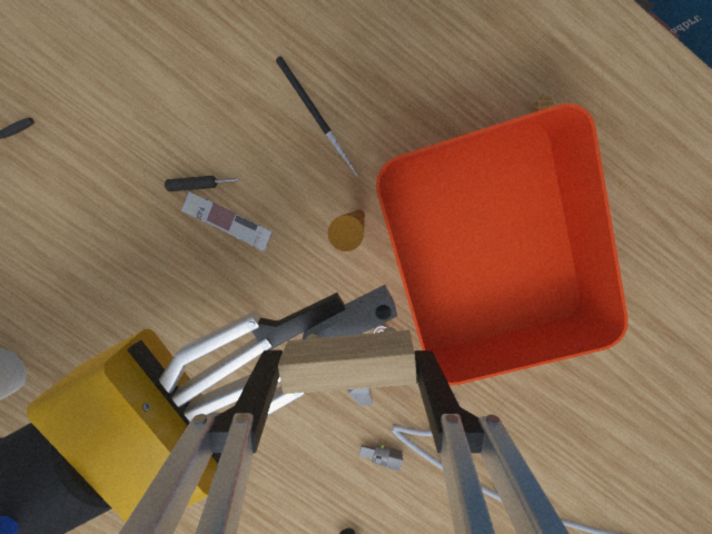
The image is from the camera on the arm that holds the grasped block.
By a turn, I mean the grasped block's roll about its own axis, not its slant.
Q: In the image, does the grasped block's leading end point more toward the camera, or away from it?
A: away

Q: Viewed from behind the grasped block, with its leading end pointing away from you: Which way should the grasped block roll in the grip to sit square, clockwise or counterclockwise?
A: clockwise
